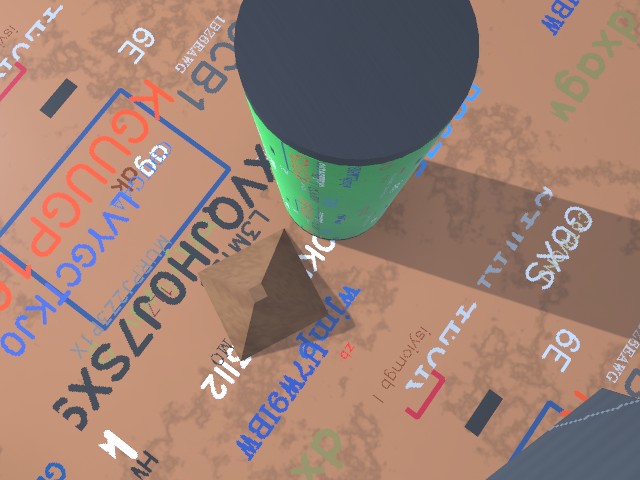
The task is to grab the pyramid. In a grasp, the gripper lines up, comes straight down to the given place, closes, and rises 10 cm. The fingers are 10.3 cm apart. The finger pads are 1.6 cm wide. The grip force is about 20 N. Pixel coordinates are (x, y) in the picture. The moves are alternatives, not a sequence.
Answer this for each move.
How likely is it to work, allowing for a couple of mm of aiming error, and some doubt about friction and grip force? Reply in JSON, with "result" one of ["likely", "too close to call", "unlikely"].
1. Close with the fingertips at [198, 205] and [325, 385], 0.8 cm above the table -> {"result": "unlikely"}
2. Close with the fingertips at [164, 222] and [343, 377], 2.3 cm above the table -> {"result": "unlikely"}
